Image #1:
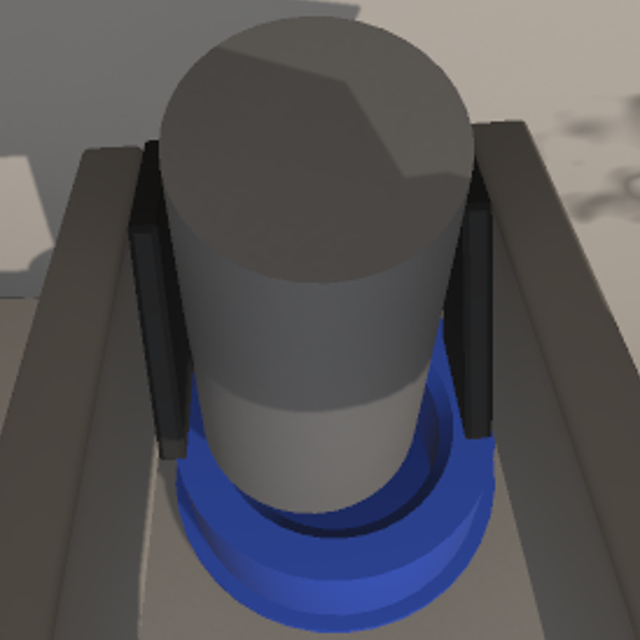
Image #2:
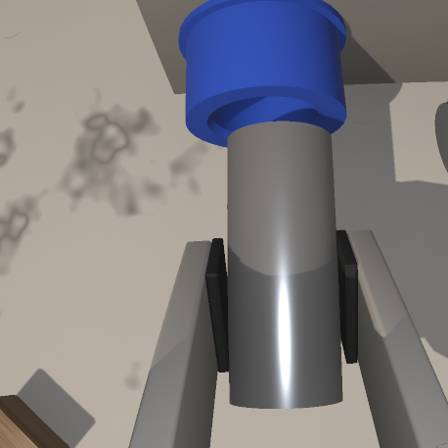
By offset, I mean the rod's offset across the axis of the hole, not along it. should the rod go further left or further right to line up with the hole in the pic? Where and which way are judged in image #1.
further right
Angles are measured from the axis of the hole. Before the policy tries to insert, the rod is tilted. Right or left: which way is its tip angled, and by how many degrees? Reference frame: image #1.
Left, 2 degrees
